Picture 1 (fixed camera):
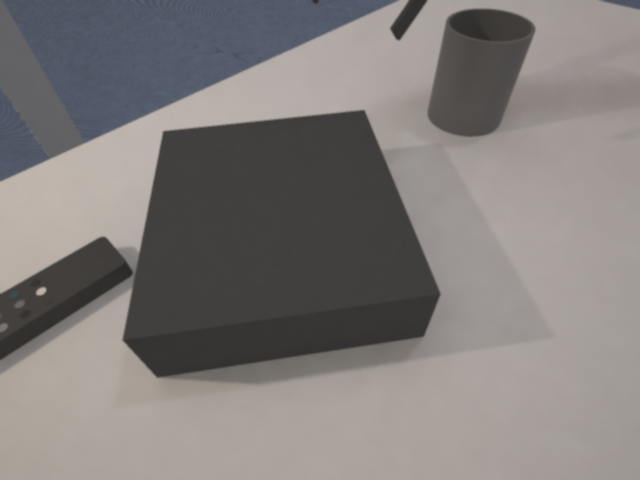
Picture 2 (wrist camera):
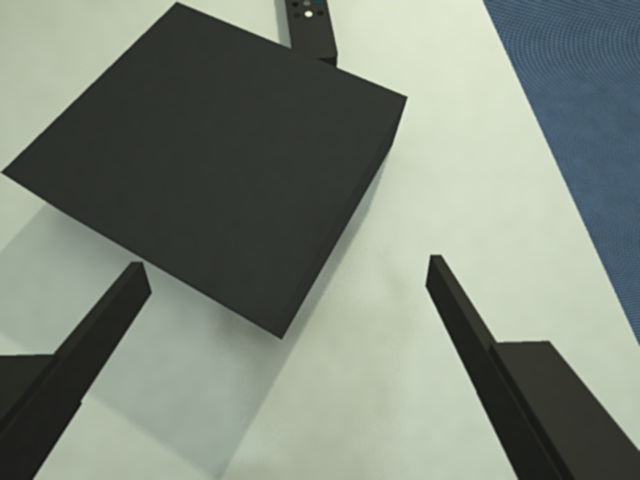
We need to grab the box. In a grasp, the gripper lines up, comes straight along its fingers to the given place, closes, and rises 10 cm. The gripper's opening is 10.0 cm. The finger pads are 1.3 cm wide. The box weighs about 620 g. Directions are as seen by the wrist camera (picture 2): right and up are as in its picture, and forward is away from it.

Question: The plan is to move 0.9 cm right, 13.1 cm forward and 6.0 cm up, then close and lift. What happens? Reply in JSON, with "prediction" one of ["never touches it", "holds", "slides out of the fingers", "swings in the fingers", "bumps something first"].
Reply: {"prediction": "bumps something first"}

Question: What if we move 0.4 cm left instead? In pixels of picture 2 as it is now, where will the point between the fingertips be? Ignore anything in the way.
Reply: (276, 272)

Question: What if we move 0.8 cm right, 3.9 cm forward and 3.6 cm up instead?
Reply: (313, 189)
